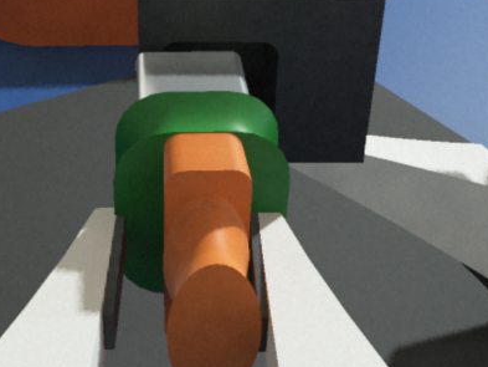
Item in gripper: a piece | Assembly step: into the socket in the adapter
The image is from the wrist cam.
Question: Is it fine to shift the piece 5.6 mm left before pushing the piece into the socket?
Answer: Not yet. That move goes the wrong way. Tilt the piece's rear end 2° to the near side, pivoting on its tip. Shift the piece 5.6 mm right. Then guide it straight in.
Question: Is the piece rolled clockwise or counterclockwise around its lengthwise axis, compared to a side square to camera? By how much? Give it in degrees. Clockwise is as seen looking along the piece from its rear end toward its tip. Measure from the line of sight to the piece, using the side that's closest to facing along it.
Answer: clockwise, 6°
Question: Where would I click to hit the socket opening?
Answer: (218, 95)
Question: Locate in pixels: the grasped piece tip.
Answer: (187, 96)
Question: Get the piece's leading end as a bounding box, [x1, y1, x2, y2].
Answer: [138, 51, 237, 138]
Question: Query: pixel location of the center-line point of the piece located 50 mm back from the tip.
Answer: (207, 278)
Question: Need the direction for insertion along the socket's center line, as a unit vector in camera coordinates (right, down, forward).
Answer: [-0.01, -0.52, 0.86]
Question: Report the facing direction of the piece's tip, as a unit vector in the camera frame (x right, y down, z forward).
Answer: [-0.05, -0.55, 0.84]
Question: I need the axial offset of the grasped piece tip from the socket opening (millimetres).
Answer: 0.8 mm
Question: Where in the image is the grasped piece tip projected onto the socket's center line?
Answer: (218, 97)
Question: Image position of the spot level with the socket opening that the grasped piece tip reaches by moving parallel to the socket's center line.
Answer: (187, 94)
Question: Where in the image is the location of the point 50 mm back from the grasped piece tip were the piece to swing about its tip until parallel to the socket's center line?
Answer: (193, 267)
